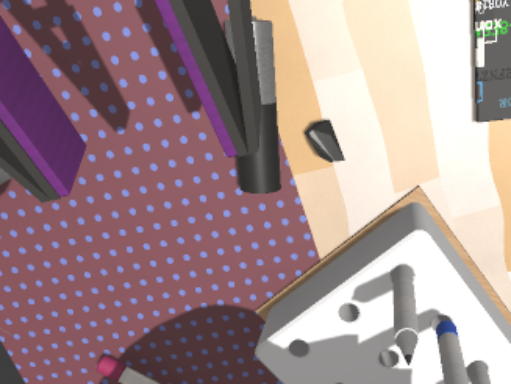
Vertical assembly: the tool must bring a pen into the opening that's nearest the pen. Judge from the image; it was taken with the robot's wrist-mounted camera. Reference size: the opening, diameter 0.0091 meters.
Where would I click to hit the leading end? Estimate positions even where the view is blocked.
(445, 328)
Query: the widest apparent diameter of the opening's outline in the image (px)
21 px
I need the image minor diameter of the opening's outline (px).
18 px
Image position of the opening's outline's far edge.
(443, 333)
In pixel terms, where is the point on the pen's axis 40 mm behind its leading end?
(455, 379)
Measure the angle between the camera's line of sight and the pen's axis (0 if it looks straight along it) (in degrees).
27.5°
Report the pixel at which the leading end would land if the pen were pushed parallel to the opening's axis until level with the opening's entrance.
(442, 312)
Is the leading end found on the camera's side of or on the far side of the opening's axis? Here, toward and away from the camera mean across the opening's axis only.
camera's side
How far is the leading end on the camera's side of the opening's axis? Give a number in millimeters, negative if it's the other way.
6
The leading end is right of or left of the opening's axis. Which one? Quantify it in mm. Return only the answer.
right, 1 mm
